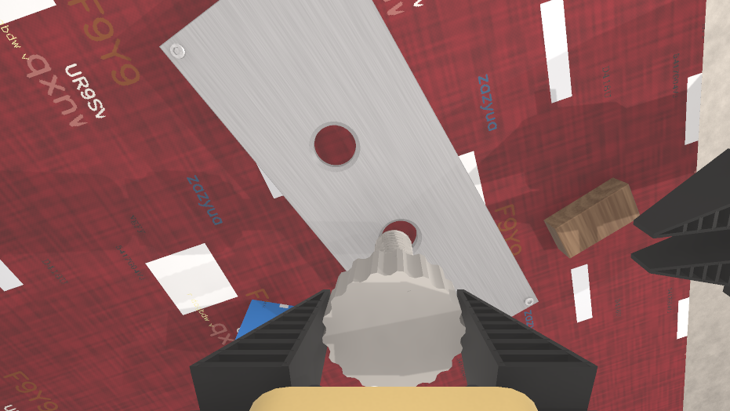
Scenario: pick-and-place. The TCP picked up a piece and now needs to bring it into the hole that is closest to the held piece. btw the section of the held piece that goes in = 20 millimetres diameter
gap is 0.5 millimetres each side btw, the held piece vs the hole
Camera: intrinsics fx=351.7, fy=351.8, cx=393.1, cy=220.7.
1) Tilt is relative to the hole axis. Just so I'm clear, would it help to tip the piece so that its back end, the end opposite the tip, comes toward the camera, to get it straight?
No
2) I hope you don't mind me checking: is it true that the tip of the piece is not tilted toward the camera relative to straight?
Yes
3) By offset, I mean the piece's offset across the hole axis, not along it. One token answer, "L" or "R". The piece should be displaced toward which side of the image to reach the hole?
R
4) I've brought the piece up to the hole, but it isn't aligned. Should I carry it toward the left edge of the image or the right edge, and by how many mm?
The right edge, 5 mm
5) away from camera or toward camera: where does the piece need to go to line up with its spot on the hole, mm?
away from camera, 3 mm
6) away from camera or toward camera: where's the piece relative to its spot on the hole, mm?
toward camera, 3 mm
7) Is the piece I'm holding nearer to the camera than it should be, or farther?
It's nearer than it should be.
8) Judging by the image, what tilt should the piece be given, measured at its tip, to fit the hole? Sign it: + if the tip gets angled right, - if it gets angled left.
-6°
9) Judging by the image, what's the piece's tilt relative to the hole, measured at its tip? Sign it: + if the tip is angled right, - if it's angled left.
6°
